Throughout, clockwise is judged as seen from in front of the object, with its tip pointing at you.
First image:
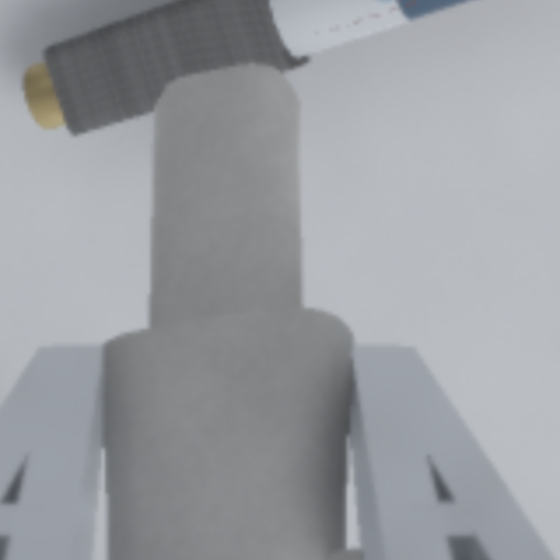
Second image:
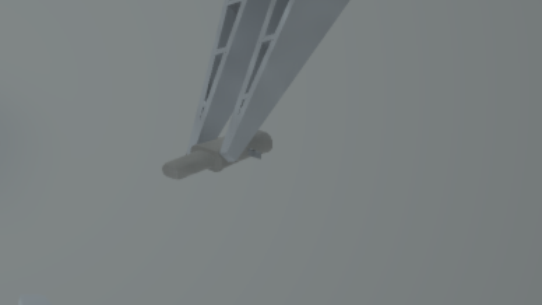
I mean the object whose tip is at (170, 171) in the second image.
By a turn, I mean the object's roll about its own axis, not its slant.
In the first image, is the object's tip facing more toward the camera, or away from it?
Away
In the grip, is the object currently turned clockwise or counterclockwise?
Clockwise
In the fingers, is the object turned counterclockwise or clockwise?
Clockwise
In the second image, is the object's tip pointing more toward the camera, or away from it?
Toward
